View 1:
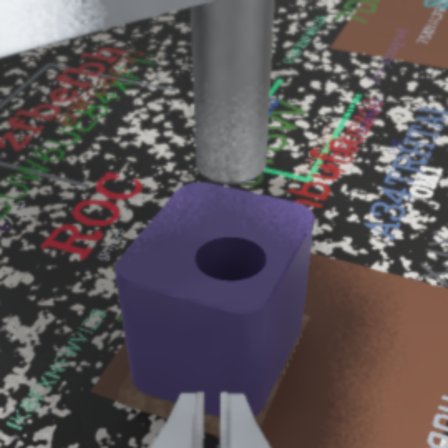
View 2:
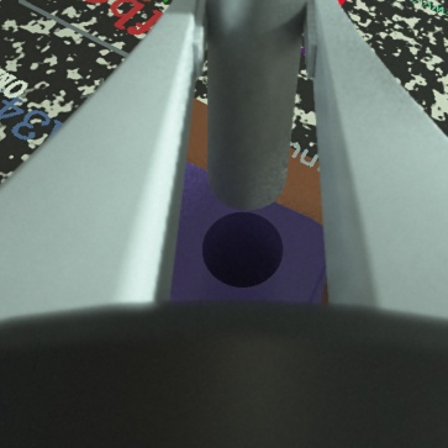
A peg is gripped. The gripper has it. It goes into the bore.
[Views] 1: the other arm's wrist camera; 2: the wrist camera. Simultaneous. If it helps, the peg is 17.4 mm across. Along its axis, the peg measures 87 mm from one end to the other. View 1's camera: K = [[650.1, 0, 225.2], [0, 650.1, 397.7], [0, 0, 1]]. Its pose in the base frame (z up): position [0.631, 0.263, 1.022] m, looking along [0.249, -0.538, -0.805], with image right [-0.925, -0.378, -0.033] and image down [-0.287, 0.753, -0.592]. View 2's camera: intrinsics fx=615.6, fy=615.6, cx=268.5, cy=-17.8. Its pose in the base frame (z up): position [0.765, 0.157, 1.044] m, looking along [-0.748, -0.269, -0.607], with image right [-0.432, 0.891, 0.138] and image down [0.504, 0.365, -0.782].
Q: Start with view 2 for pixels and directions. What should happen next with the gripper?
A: It's lined up and straight, so slide it straight in.
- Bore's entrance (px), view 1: [230, 258]
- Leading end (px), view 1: [231, 168]
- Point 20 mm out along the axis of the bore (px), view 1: [231, 194]
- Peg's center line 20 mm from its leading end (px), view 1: [231, 86]
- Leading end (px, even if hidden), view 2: [246, 179]
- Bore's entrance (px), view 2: [242, 247]
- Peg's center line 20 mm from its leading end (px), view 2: [250, 118]
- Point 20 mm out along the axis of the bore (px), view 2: [245, 198]
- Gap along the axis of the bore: 27.3 mm
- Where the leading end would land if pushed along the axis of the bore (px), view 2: [242, 248]
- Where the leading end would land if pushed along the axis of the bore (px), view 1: [230, 258]
